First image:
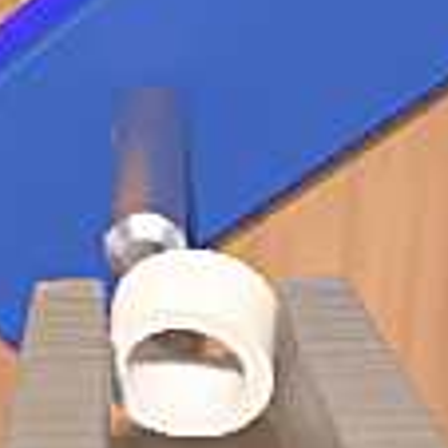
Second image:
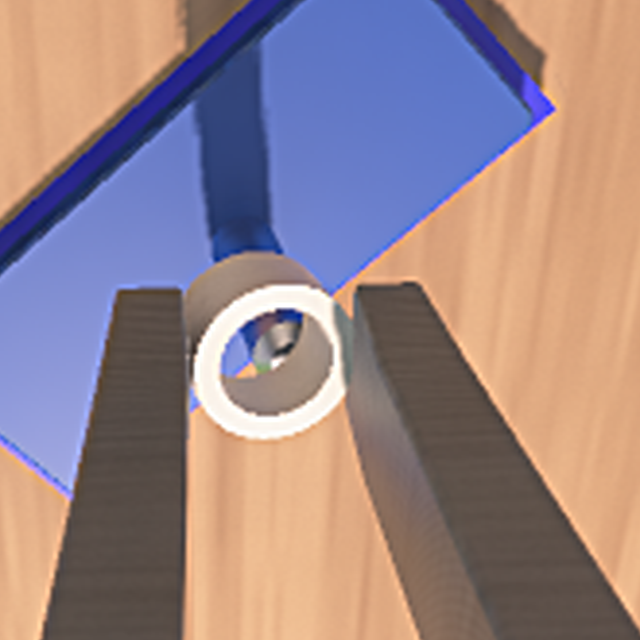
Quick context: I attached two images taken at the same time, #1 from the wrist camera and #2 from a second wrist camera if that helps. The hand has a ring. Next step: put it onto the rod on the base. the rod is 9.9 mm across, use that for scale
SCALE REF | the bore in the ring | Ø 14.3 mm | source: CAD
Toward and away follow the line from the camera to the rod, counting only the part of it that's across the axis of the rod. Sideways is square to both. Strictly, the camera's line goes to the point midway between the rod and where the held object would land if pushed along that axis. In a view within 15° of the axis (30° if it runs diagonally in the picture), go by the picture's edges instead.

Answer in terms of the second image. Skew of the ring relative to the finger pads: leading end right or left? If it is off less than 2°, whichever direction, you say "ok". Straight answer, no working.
Left

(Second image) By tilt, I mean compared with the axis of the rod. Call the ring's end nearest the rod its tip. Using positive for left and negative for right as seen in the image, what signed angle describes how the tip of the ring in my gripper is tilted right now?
8°

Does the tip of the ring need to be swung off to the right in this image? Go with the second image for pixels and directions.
Yes.

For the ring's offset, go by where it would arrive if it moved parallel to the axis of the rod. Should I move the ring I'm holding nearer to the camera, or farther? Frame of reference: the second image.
I should move it farther.

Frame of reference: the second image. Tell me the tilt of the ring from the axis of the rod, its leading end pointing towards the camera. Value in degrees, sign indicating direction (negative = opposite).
-2

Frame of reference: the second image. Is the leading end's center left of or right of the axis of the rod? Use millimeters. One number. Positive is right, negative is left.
-3.5

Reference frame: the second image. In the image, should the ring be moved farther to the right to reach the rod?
Yes

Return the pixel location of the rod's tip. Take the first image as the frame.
(145, 258)

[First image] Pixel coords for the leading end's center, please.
(195, 314)

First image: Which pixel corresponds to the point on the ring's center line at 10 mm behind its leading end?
(185, 368)

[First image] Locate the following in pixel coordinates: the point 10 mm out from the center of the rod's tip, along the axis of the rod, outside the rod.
(143, 306)

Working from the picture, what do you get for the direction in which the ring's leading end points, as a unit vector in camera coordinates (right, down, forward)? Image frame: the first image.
[0.21, -0.65, 0.73]

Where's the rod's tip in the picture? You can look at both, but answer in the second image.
(293, 362)

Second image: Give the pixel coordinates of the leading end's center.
(248, 326)

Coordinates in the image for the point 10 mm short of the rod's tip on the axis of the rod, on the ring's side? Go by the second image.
(311, 402)

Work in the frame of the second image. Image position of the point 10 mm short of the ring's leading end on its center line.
(273, 359)

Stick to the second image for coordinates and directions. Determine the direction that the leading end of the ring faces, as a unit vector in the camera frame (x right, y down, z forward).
[-0.20, -0.41, 0.89]

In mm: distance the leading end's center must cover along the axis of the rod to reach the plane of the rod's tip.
1.7 mm

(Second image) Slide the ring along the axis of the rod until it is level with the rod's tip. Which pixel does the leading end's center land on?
(245, 319)

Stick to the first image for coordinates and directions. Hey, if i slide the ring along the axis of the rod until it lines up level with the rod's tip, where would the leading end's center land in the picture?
(195, 305)

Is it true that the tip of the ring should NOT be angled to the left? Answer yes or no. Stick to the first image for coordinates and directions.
no
